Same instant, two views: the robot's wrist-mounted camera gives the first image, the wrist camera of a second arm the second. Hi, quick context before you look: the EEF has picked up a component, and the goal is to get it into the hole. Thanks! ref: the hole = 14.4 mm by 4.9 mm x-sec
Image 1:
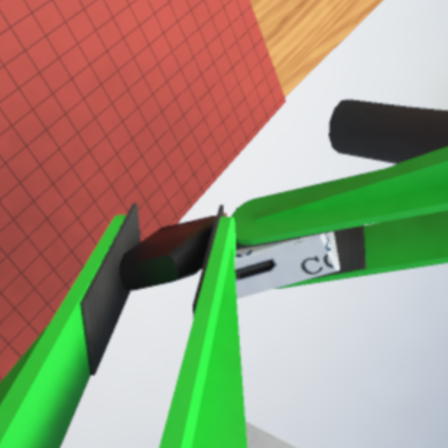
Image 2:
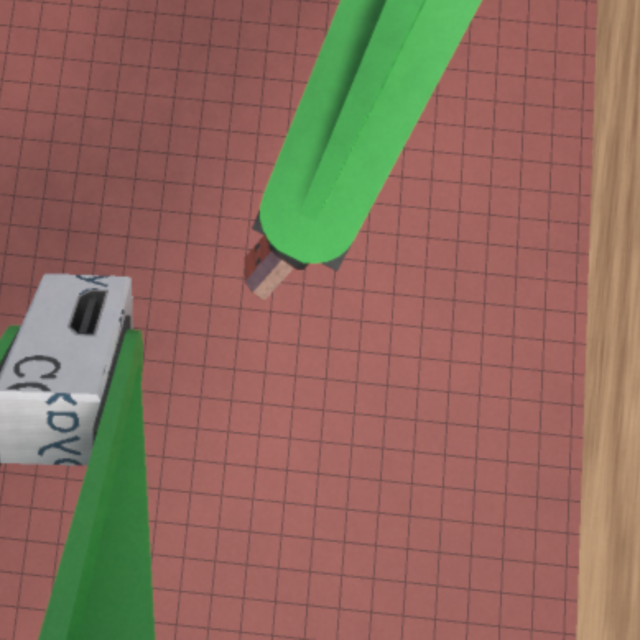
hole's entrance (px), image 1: (252, 270)
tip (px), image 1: (203, 226)
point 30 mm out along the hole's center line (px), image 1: (255, 361)
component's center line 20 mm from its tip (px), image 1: (175, 250)
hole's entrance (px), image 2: (87, 311)
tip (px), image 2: (253, 276)
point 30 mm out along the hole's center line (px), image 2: (77, 171)
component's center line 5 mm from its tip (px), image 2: (269, 257)
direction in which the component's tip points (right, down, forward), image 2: [-0.59, 0.73, 0.35]
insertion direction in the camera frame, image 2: [-0.03, 0.87, 0.48]
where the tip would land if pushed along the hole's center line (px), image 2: (251, 313)
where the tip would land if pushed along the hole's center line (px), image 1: (204, 202)
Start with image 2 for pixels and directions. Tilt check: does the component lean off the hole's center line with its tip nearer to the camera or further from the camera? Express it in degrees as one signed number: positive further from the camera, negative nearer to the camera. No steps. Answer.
-1
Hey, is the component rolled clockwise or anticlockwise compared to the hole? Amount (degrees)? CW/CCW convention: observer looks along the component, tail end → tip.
2° clockwise
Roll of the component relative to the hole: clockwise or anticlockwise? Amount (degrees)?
2° clockwise
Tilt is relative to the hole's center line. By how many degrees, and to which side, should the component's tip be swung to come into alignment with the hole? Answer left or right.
35 degrees, right
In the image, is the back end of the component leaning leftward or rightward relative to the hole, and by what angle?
Rightward, 35°
